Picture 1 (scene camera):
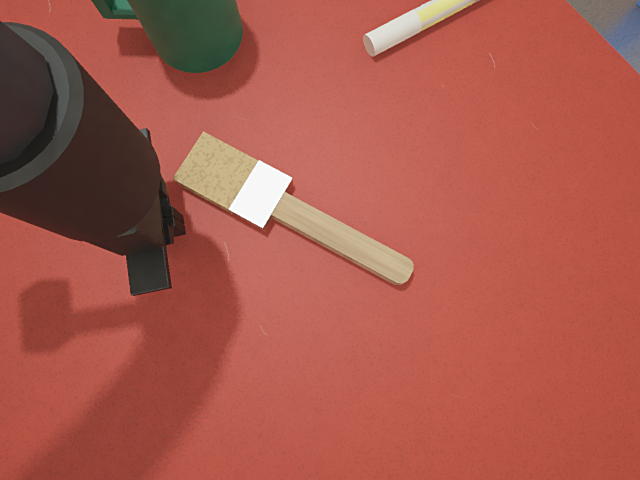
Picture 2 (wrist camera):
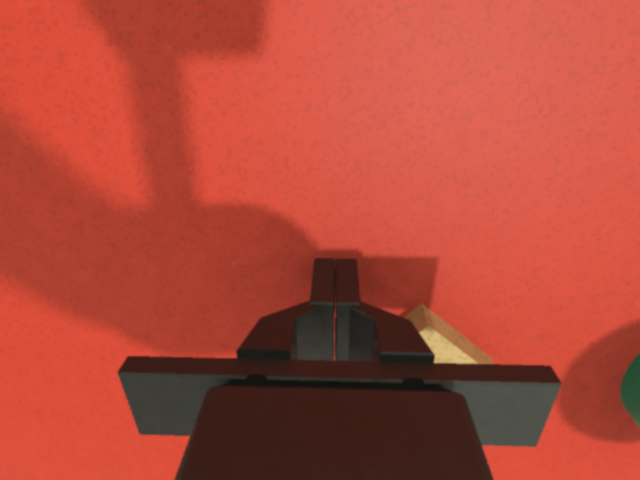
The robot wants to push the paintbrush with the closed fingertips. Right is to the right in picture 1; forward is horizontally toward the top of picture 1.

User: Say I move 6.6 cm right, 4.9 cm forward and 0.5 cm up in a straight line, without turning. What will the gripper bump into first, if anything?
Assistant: The paintbrush
